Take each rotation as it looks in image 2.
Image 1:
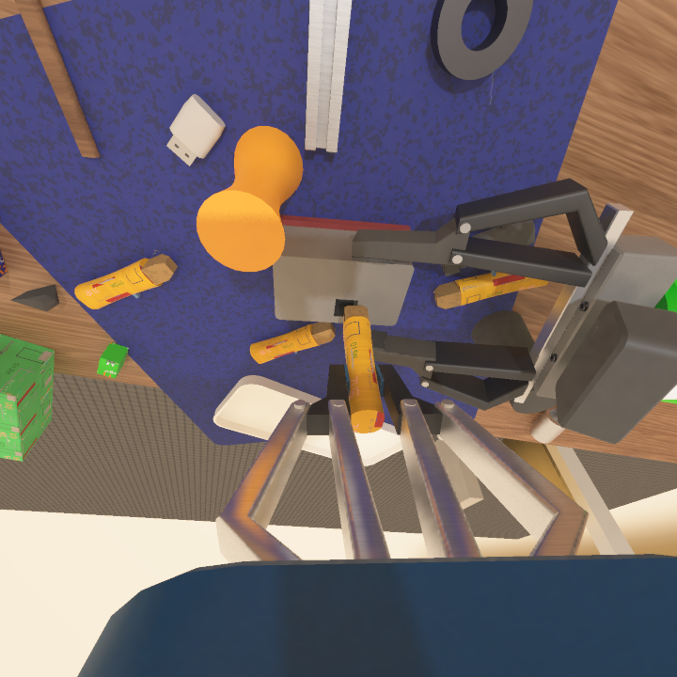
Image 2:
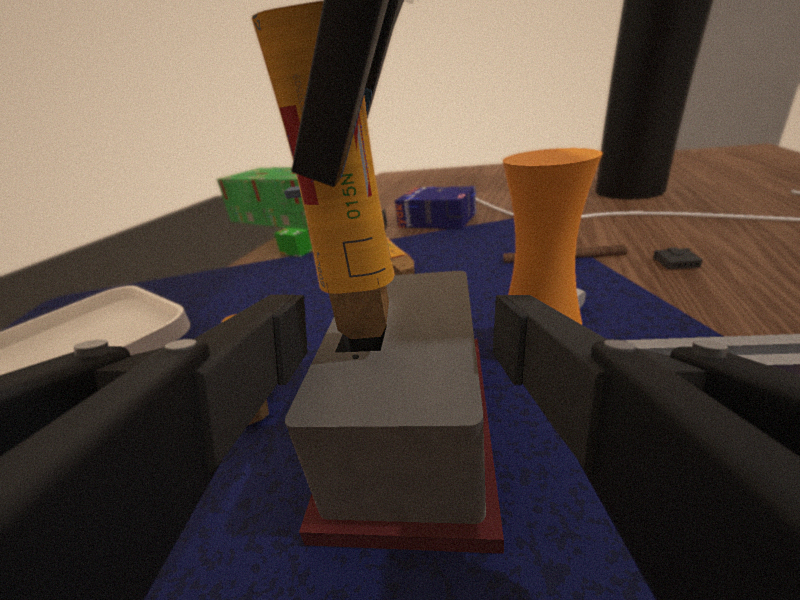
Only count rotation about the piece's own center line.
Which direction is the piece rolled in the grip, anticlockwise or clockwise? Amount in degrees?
0°

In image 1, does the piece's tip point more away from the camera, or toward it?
Away
